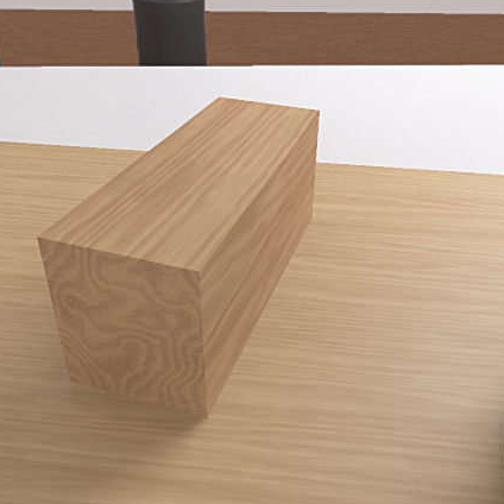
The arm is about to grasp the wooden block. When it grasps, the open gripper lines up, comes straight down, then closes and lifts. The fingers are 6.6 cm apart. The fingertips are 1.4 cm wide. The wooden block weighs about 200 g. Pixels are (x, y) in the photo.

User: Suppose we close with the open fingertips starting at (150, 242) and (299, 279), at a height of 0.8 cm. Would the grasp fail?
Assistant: No
